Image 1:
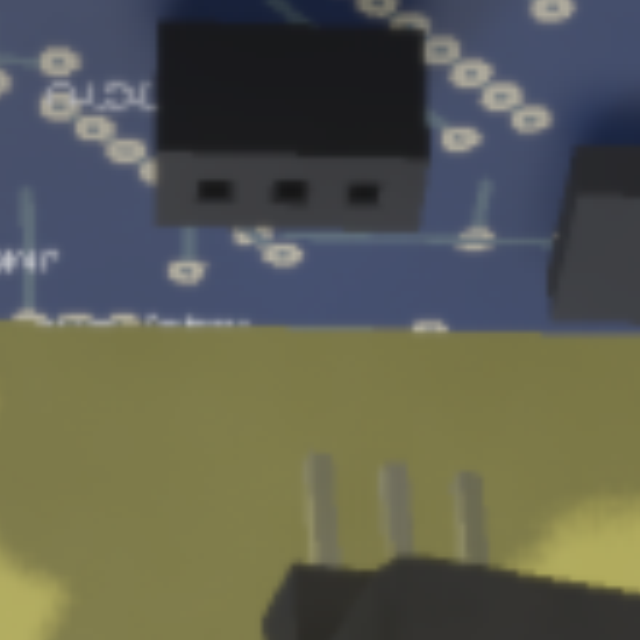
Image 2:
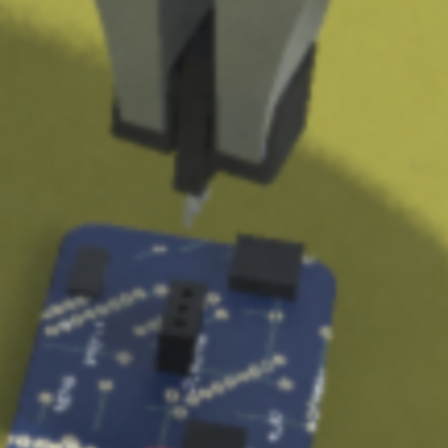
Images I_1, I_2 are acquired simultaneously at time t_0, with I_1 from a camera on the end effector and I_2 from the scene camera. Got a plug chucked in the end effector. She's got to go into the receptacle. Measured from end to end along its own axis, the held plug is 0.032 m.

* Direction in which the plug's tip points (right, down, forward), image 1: [-0.06, -0.86, 0.50]
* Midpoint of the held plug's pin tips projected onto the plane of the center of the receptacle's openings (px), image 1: (382, 195)
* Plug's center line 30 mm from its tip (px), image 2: (212, 45)
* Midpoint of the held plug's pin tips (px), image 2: (196, 211)
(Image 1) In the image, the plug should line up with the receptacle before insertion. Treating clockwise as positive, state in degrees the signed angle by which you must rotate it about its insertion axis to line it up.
-13°
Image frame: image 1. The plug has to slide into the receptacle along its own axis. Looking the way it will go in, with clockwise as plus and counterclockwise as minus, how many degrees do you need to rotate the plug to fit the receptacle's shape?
-13°
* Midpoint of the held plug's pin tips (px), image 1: (392, 469)
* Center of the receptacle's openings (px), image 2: (183, 307)
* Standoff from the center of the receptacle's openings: 15.2 mm
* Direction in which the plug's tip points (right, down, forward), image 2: [-0.07, 0.84, 0.54]
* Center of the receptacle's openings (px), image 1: (290, 193)
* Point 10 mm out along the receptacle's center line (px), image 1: (294, 370)
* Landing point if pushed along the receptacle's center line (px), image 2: (187, 289)
